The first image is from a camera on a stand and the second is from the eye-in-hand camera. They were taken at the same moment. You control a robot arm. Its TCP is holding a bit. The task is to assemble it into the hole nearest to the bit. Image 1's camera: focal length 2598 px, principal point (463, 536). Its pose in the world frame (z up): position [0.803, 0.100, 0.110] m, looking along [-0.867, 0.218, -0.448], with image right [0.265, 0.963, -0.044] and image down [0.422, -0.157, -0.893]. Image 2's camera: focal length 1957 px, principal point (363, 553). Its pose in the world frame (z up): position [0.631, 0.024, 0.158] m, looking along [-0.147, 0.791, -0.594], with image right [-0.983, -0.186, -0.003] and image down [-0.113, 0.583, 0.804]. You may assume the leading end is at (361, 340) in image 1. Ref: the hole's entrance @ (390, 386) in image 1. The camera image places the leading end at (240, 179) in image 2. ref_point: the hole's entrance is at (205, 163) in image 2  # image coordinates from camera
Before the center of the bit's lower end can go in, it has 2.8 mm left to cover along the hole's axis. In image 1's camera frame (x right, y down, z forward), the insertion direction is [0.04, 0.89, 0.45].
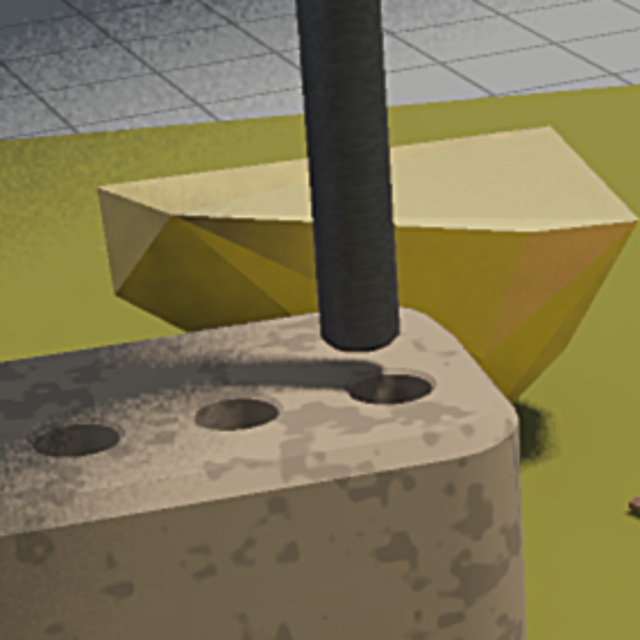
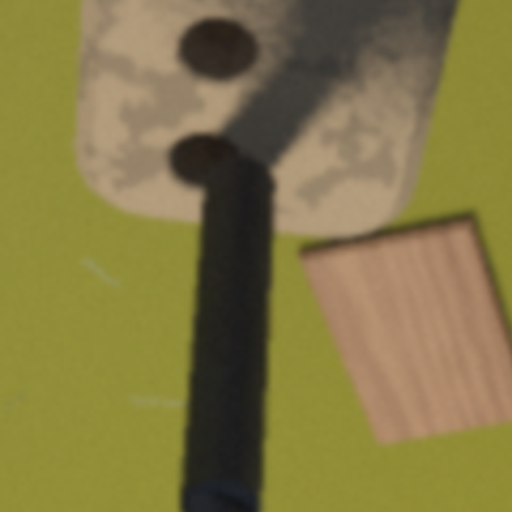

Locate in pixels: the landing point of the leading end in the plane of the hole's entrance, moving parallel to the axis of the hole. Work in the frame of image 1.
(363, 374)

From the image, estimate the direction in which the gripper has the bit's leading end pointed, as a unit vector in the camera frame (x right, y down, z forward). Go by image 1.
[0.04, 0.89, 0.45]

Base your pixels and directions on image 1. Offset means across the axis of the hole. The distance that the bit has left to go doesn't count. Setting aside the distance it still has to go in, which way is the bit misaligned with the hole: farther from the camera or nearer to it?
Farther

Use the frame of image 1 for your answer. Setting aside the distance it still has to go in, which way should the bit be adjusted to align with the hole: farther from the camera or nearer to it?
Nearer

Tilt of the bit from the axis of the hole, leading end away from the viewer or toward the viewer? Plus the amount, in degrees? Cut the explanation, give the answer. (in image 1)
0°

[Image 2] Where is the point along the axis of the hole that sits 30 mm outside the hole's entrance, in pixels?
(185, 429)

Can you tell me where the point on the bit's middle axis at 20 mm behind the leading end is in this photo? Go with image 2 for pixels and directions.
(229, 353)

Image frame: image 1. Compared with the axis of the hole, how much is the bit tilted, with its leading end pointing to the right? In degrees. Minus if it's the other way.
0

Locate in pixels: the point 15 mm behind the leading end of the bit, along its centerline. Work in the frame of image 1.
(348, 155)

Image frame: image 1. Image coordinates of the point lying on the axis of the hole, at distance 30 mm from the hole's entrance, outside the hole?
(366, 3)

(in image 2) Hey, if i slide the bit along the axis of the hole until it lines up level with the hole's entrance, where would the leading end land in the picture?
(241, 156)
